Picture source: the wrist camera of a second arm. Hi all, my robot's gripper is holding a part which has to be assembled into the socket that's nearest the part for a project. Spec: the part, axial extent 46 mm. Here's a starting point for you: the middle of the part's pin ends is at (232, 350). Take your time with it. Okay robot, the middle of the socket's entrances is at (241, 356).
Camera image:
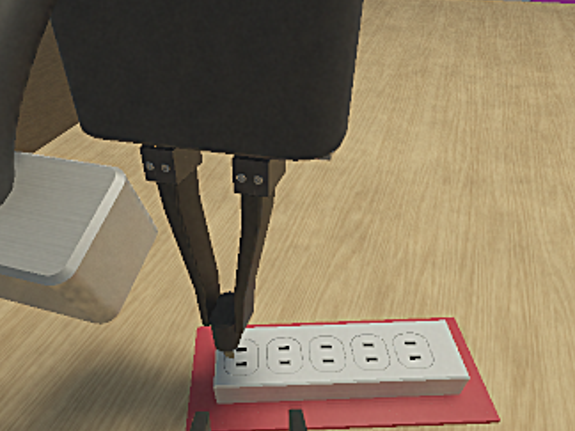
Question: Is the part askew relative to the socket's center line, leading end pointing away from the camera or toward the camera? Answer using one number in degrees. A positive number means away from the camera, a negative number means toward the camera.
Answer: +1

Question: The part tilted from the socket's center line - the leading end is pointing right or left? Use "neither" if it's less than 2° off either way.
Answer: neither

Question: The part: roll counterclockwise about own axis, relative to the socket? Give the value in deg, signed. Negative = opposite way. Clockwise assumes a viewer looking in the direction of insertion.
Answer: -15

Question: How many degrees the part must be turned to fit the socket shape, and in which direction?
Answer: 15° counterclockwise
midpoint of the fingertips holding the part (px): (228, 318)
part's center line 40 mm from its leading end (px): (227, 313)
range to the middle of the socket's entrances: 29.8 cm
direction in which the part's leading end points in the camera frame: [0.02, 0.67, 0.75]
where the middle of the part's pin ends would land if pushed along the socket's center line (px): (233, 356)
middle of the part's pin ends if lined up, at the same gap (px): (240, 350)
